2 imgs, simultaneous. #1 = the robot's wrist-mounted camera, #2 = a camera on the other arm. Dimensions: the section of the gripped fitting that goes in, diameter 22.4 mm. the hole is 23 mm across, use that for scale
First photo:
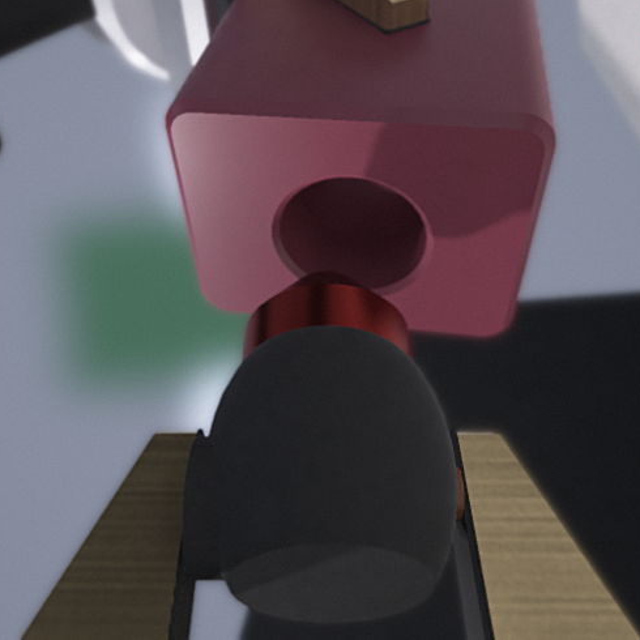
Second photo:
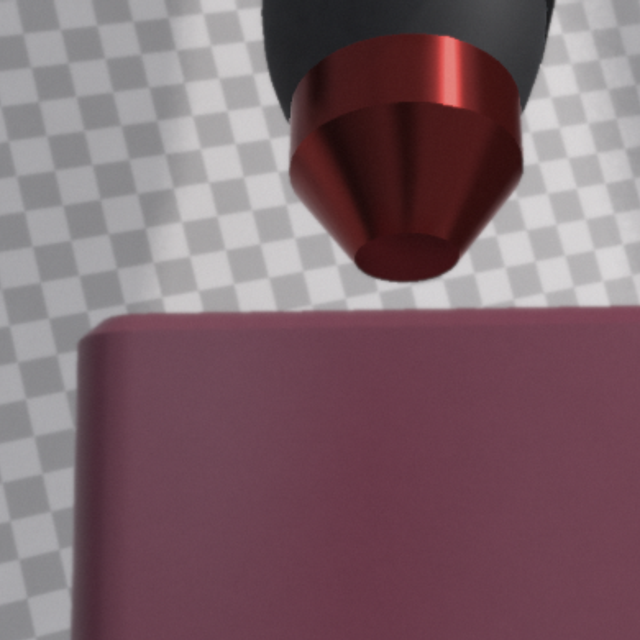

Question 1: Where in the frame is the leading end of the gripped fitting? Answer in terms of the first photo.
(325, 295)
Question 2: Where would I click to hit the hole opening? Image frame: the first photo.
(350, 242)
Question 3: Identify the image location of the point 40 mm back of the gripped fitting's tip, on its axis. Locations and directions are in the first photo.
(330, 578)
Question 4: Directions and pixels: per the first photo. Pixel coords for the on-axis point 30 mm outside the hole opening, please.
(319, 402)
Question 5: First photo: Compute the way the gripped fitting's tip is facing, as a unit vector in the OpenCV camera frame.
[0.01, -0.71, 0.70]
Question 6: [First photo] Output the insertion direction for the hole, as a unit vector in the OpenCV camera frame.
[0.18, -0.70, 0.69]
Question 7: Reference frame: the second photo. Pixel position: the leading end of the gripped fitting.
(406, 259)
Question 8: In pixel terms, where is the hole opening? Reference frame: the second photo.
(396, 378)
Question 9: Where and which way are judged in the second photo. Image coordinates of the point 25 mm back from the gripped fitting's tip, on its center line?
(402, 36)
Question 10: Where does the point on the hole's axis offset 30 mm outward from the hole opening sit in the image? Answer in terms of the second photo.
(391, 77)
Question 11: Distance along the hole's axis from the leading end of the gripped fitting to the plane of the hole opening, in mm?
10.8 mm
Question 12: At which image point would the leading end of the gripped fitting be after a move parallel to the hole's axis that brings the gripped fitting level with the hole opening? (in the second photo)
(408, 373)
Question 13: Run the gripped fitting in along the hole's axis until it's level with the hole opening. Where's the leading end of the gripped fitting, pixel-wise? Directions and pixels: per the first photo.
(335, 245)
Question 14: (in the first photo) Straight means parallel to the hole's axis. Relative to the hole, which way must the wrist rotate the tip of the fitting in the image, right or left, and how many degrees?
Right, 9.7 degrees
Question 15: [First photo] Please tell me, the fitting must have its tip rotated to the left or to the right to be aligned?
To the right.
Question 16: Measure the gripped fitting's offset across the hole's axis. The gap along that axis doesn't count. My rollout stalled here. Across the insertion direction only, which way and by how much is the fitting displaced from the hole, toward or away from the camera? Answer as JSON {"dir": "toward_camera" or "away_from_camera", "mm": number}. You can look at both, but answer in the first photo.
{"dir": "away_from_camera", "mm": 1.4}
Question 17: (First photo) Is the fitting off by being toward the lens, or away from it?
Away from the lens, 1.4 mm.
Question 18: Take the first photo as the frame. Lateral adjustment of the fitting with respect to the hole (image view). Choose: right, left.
Right
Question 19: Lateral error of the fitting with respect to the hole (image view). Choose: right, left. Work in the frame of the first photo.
Left
